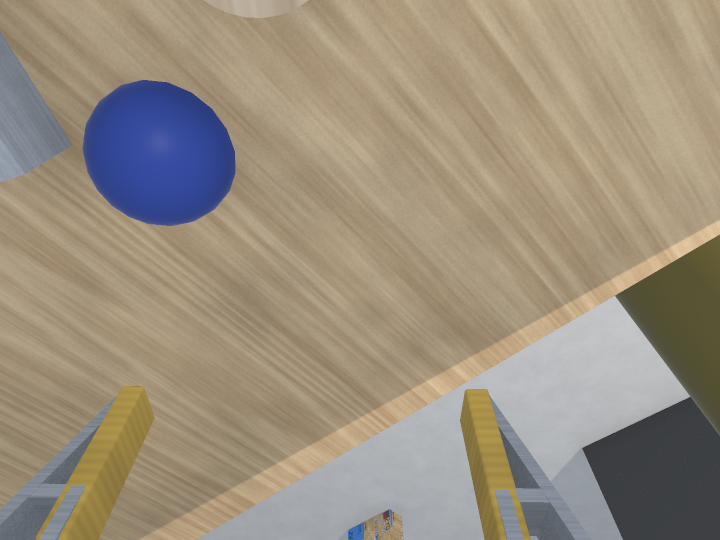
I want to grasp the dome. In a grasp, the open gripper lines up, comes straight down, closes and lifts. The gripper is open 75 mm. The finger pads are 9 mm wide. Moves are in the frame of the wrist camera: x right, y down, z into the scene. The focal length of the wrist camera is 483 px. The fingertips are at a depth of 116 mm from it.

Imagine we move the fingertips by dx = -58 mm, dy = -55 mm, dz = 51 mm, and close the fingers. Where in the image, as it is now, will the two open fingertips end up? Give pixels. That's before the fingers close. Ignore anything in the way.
(47, 202) and (263, 203)

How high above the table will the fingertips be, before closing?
17 mm

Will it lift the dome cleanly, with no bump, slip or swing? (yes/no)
no

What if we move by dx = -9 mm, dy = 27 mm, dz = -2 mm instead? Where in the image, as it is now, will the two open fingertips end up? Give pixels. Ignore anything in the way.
(111, 518) and (427, 521)

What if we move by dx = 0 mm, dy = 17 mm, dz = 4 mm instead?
(157, 465) and (458, 467)
